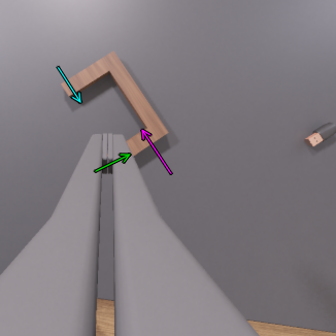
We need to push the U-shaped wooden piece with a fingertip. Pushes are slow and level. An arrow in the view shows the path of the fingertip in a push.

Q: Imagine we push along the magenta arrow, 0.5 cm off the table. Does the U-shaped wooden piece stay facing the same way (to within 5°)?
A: Yes.
